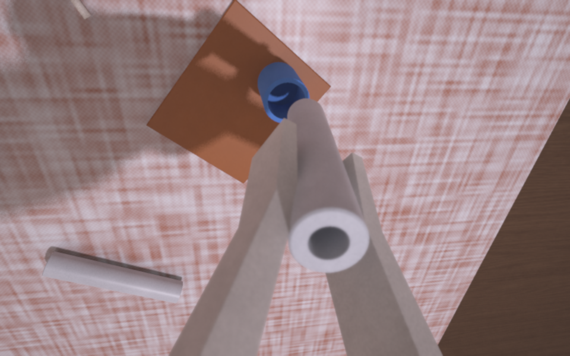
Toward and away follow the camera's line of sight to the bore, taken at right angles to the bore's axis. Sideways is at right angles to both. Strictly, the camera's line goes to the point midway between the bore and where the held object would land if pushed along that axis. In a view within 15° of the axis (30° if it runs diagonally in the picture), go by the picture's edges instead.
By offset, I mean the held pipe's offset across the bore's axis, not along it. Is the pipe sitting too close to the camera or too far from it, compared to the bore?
Too far
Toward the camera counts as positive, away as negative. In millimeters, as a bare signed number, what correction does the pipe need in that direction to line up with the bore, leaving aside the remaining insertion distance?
4
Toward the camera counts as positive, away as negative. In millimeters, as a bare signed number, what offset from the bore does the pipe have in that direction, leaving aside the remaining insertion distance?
-4
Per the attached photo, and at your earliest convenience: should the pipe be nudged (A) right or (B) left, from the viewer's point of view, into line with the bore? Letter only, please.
B
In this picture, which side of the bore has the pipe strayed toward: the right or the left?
It has strayed toward the right.
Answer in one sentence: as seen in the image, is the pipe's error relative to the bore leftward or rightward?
Its error is rightward.
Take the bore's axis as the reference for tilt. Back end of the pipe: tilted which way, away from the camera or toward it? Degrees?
Toward the camera, 10°
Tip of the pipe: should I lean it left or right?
Left.
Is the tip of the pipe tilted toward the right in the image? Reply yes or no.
yes
